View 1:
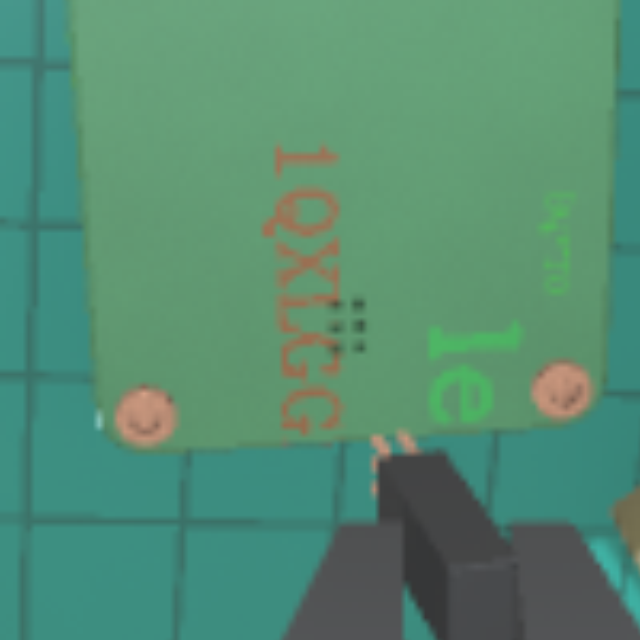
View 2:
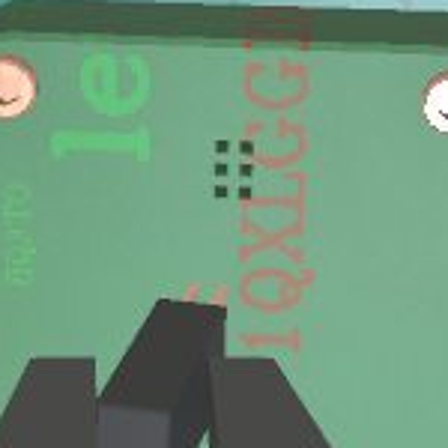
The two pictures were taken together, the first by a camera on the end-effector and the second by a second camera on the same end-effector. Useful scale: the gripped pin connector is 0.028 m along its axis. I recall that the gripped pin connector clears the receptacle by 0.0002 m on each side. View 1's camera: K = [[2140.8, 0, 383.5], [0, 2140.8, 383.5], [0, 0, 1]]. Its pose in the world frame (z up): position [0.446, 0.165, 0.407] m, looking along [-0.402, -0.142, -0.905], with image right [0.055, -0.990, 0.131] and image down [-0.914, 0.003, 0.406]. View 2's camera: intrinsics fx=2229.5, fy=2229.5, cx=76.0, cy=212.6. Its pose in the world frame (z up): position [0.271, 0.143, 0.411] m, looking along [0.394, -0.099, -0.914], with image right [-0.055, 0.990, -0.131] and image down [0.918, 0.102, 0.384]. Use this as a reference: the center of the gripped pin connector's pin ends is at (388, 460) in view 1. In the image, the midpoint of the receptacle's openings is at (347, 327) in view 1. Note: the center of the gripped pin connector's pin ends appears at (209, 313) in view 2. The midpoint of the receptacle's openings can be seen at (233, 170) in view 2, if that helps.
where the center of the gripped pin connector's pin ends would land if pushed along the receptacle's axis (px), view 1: (347, 322)
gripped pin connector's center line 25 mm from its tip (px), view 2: (141, 438)
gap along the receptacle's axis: 34.1 mm
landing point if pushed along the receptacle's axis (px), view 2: (234, 175)
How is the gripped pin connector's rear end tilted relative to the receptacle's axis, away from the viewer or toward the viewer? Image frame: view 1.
away
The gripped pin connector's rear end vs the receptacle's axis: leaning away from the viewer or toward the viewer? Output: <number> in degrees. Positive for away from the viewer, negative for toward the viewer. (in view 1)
3
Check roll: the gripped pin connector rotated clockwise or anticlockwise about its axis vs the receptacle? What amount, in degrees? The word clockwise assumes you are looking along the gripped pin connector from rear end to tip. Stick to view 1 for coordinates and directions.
clockwise, 1°
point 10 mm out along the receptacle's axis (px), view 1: (359, 364)
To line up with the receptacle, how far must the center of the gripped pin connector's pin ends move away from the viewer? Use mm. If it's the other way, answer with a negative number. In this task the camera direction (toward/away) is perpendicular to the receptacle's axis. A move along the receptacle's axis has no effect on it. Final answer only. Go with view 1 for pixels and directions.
0.6
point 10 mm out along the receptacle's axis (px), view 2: (227, 206)
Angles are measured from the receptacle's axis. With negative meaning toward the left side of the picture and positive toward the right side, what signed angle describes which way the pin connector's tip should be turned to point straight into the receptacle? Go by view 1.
+8°
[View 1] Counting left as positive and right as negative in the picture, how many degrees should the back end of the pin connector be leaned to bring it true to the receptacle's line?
8°
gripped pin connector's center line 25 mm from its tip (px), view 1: (471, 590)
